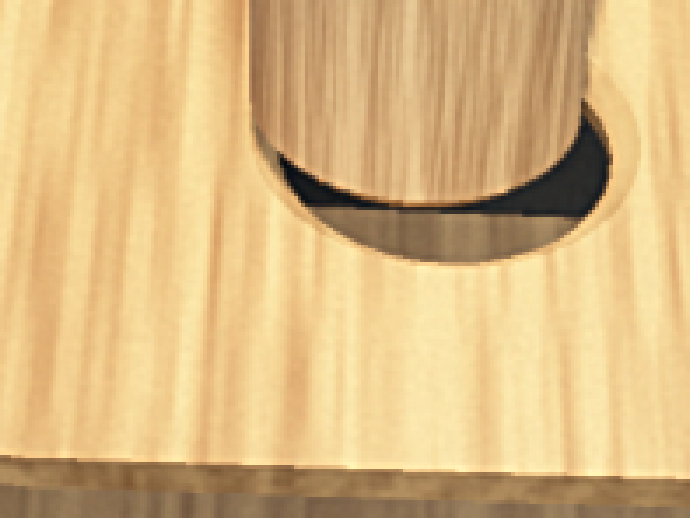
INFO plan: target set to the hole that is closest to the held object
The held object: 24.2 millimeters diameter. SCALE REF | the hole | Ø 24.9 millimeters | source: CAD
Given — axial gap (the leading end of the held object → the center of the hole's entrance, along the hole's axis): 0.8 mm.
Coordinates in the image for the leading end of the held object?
[414, 120]

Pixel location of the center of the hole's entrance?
[446, 133]

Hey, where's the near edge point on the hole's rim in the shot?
[441, 248]

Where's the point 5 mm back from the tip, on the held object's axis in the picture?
[417, 62]

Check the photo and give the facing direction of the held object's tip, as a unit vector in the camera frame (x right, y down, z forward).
[-0.11, 0.63, 0.77]

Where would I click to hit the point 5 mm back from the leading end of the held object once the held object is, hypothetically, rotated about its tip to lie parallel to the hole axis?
[416, 65]

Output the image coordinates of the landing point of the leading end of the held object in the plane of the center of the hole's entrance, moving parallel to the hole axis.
[414, 128]

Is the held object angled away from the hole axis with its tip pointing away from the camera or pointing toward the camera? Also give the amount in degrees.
3 degrees toward

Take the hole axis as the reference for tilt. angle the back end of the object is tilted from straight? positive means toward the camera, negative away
-3°
